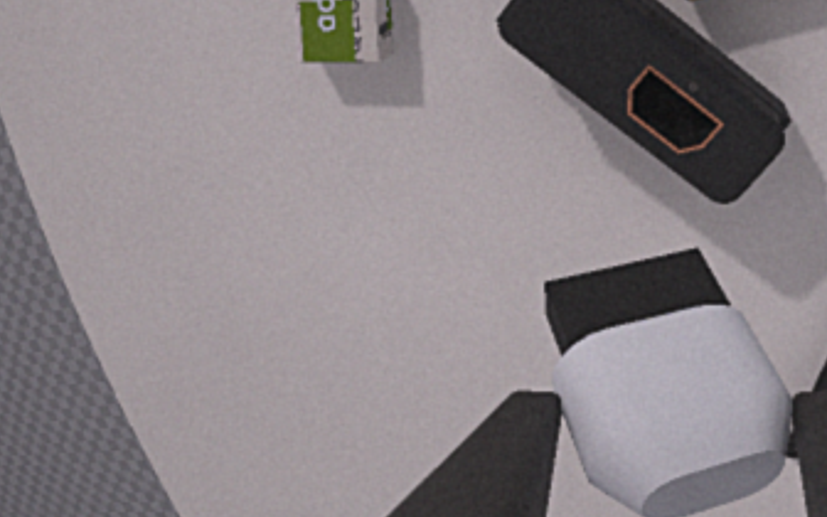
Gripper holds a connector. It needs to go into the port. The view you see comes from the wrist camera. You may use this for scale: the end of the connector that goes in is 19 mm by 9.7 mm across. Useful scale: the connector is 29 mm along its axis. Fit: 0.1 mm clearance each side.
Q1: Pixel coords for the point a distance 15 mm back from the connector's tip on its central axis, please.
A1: [665, 386]
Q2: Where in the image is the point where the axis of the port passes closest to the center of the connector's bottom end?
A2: [664, 322]
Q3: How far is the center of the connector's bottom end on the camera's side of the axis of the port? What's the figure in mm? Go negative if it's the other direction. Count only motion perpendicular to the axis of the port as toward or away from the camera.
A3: 3.9
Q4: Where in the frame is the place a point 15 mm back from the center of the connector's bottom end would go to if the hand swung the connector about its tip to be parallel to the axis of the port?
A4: [613, 356]
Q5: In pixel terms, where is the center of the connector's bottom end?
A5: [621, 291]
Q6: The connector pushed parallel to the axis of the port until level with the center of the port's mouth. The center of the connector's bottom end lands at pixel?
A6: [645, 94]
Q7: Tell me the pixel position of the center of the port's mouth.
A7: [669, 114]
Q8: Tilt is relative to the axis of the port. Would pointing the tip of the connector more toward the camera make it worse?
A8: Yes
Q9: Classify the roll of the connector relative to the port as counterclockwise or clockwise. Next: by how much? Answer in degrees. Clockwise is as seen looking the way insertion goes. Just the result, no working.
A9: 39° counterclockwise
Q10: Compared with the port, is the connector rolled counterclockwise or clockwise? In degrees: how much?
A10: 39° counterclockwise
